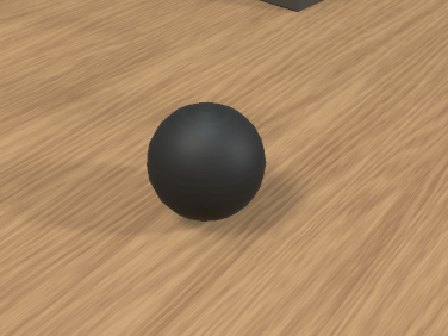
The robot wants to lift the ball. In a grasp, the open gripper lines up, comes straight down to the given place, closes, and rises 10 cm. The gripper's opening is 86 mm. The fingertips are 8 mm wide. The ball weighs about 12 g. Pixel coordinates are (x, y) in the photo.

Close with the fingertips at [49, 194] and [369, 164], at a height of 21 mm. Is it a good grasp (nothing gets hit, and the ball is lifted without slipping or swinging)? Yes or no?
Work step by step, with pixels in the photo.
Way in: clear.
The fingers overlap it by 9 mm from their tips.
They meet a corner or a slope.
That's too steep for friction to hold.
Answer: No
